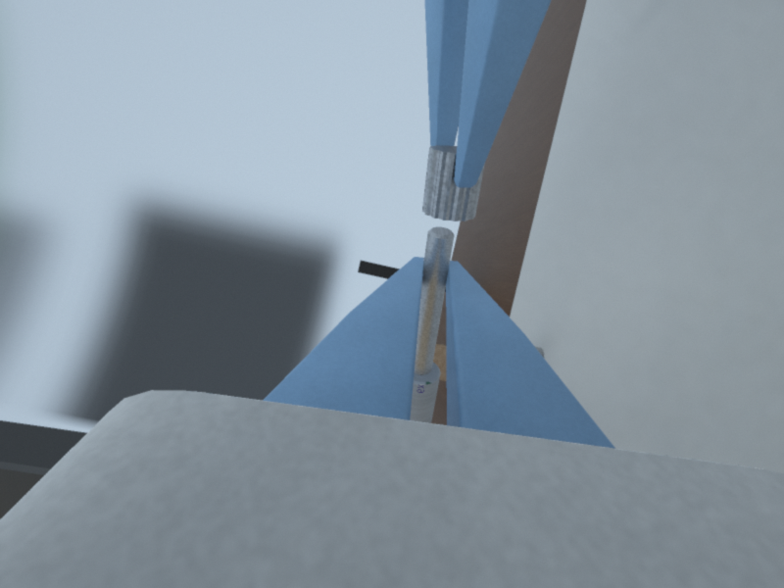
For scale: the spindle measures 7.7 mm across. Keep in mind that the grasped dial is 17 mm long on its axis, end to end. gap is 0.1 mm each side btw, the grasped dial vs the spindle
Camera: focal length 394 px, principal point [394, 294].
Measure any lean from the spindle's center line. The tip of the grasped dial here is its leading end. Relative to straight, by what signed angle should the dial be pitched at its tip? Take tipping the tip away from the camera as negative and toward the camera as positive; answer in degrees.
-3°
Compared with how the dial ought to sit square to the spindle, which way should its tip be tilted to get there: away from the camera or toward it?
Away from the camera
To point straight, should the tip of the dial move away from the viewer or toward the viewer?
away
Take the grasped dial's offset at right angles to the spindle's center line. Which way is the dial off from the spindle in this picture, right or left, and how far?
Right, 1.2 mm
